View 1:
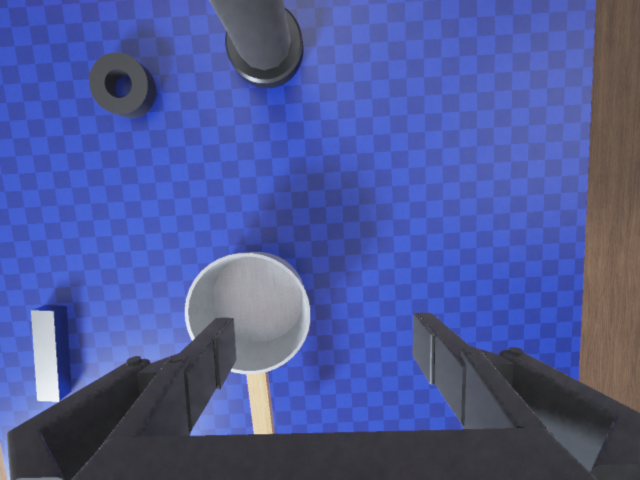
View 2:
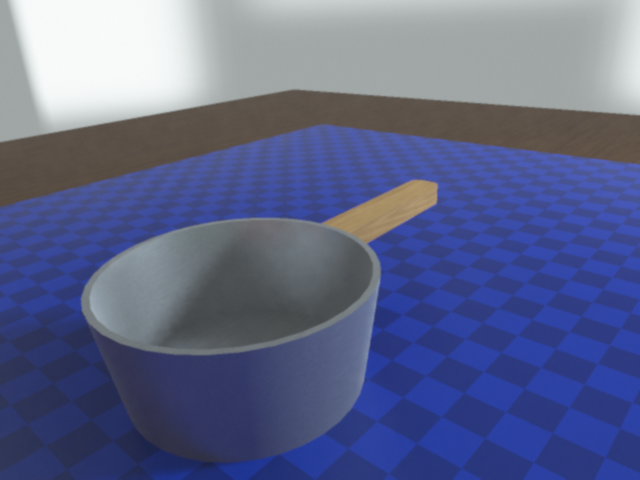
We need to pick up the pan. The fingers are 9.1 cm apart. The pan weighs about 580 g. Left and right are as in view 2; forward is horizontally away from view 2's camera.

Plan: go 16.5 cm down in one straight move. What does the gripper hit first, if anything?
Nothing
